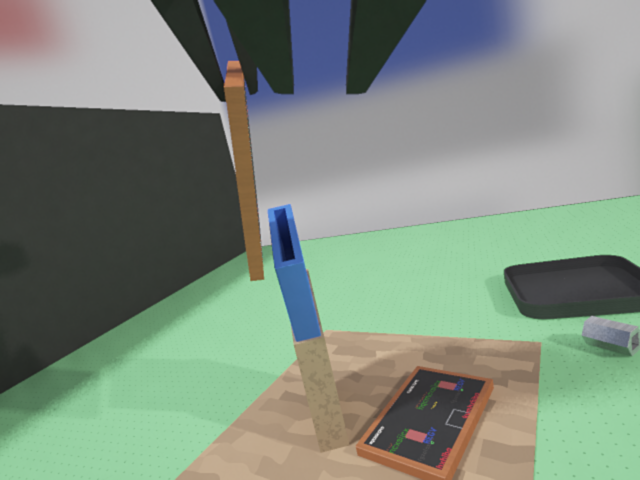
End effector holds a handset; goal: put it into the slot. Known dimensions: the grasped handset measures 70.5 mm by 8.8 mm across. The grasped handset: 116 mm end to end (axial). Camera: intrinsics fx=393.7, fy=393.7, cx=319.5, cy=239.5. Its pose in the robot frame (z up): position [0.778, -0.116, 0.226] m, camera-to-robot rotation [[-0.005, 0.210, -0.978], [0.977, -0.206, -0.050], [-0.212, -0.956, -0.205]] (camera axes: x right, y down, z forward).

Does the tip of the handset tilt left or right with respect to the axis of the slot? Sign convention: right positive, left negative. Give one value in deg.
-8.9
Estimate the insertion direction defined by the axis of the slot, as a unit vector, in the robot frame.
[-0.38, -0.04, -0.92]
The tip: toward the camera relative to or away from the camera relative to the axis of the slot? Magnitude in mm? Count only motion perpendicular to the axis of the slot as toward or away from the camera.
toward, 13 mm
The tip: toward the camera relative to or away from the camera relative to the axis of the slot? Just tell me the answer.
toward
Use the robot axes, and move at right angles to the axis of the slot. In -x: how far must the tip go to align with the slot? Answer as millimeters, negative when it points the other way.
+16
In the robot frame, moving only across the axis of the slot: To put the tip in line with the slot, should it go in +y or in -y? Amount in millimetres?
+y, 20 mm
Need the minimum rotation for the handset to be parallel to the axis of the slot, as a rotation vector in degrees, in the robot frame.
[8, 1, -3]
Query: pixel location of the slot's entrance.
(283, 232)
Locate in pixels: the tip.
(255, 249)
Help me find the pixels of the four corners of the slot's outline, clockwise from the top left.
(273, 210), (285, 207), (295, 259), (281, 262)
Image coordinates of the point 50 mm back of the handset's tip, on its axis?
(247, 184)
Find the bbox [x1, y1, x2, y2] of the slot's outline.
[273, 207, 295, 262]
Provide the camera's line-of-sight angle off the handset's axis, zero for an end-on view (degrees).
56.0 degrees
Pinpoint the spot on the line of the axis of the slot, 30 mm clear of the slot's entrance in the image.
(274, 196)
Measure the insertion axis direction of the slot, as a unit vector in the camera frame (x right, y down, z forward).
[0.16, 0.81, 0.57]
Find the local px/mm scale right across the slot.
1.4
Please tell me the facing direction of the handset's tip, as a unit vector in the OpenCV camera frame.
[0.01, 0.84, 0.55]
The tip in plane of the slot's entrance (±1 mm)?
yes
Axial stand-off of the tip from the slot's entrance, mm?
1 mm
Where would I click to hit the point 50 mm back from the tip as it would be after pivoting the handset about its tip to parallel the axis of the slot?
(235, 186)
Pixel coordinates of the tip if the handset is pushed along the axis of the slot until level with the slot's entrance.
(255, 250)
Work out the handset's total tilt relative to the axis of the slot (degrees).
8.9 degrees
